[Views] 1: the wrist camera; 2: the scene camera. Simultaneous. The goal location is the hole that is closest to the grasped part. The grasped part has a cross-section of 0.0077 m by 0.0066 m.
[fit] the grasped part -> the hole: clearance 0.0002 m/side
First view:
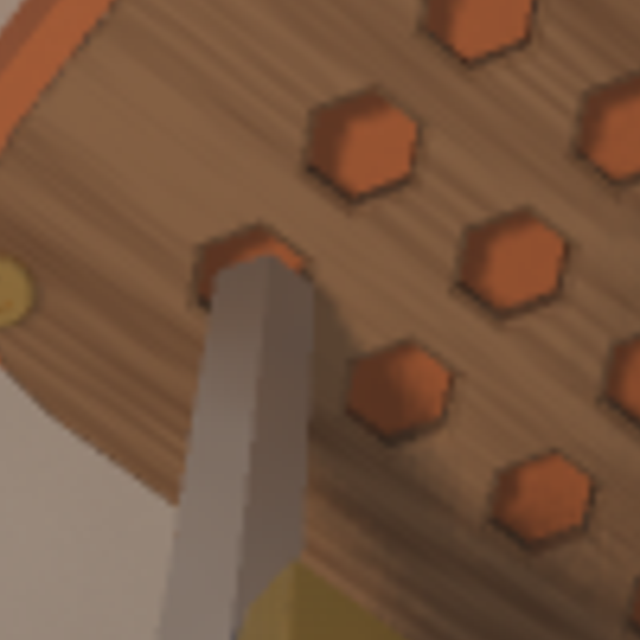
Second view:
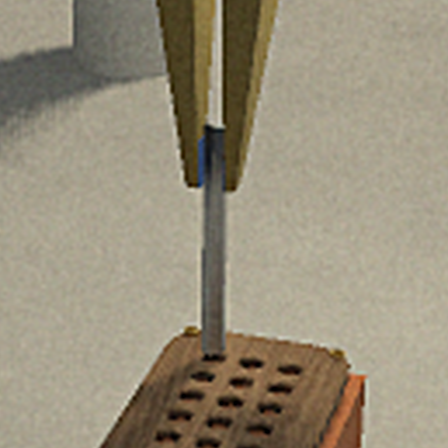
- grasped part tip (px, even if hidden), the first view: [261, 303]
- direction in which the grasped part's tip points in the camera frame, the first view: [0.08, -0.40, 0.91]
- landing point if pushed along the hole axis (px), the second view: [212, 358]
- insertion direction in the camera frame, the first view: [0.03, -0.40, 0.91]
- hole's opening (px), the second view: [213, 356]
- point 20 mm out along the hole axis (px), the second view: [215, 298]
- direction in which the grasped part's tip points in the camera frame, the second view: [0.02, 0.95, 0.30]
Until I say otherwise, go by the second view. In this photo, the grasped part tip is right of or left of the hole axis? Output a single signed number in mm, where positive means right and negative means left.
-0.2
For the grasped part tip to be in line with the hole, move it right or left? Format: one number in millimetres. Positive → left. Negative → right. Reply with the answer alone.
-0.2
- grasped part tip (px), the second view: [213, 351]
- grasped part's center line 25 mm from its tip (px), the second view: [214, 276]
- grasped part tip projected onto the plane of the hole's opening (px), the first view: [260, 293]
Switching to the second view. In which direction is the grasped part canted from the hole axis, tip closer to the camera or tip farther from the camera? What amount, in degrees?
2.6° closer
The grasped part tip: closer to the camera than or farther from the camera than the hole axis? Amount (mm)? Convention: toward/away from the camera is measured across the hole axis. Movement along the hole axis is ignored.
0.8 mm closer
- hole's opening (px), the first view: [251, 286]
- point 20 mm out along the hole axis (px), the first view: [254, 393]
